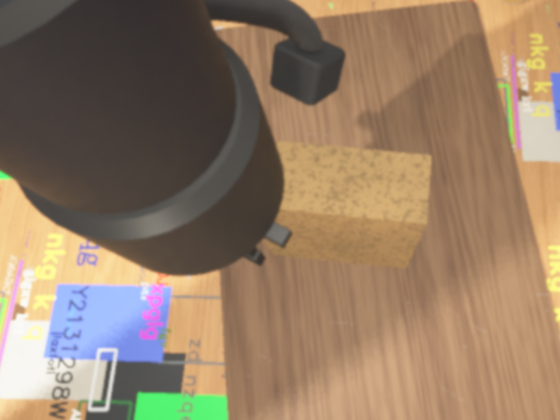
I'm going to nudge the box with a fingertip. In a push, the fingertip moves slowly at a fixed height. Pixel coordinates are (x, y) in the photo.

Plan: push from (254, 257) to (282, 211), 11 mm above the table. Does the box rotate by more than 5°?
Yes
